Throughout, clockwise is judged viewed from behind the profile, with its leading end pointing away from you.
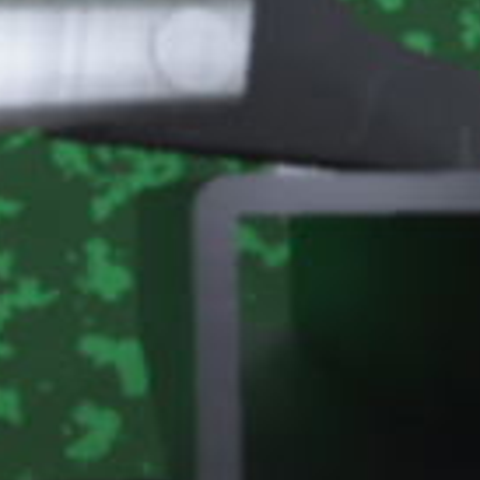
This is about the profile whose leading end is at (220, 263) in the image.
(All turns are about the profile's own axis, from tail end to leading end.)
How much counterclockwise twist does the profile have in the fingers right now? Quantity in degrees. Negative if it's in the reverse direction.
6

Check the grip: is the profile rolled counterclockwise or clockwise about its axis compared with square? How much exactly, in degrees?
counterclockwise, 6°
